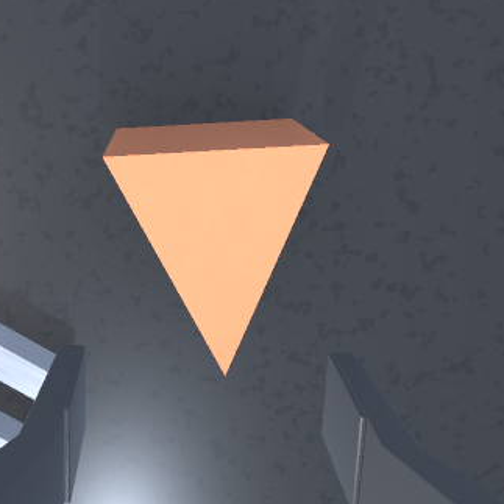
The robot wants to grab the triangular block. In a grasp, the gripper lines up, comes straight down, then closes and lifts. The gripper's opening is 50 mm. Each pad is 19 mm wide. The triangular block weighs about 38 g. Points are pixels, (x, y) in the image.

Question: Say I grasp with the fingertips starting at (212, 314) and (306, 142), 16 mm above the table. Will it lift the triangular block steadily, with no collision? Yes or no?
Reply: No
